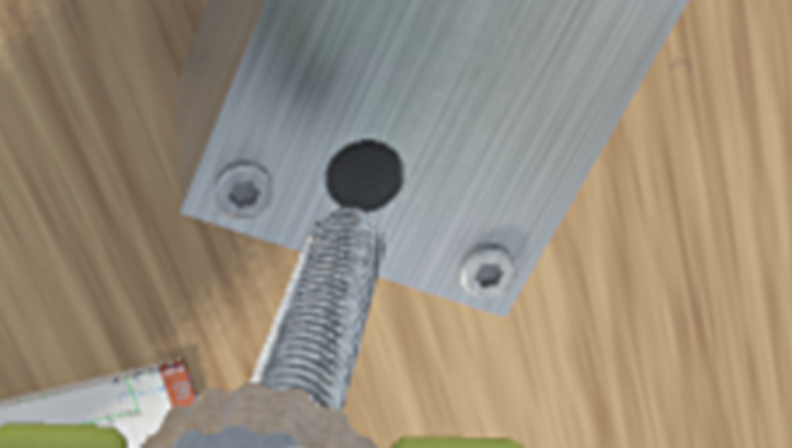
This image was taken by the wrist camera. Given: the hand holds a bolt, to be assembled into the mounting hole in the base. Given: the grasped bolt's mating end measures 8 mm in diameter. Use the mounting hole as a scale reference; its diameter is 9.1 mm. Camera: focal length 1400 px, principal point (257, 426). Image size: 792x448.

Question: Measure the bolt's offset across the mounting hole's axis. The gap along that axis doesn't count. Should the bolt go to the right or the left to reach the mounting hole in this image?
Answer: The right

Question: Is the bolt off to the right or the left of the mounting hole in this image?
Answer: The left

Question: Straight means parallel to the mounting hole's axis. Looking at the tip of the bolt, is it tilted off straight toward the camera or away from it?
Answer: Away

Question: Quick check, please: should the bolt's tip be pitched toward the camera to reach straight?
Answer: Yes

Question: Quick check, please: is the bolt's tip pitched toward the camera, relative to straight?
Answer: No

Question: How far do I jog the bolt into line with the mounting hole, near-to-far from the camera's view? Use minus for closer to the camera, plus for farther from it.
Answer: +2.2 mm

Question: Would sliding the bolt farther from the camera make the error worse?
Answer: No

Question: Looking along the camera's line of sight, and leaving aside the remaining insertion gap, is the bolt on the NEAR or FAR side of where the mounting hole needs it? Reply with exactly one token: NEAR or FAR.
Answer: NEAR

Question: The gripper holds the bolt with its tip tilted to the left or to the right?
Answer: The tip is tilted to the right.

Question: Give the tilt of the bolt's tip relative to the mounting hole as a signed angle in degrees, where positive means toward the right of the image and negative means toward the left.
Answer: +12°

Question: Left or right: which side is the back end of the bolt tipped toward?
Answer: Left
